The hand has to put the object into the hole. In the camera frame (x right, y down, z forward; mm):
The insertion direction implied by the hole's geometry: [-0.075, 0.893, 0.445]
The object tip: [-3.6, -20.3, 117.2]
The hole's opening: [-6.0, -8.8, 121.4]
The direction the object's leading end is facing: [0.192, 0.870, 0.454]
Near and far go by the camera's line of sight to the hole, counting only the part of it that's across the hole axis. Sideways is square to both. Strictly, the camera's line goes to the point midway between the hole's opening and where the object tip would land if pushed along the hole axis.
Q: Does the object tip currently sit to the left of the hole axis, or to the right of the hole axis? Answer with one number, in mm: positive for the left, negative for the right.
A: -1.4

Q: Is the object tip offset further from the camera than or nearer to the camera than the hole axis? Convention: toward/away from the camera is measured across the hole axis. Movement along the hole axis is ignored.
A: Further

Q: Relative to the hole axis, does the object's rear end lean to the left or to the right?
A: Left

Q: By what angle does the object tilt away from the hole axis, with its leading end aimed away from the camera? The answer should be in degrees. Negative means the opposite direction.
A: 1
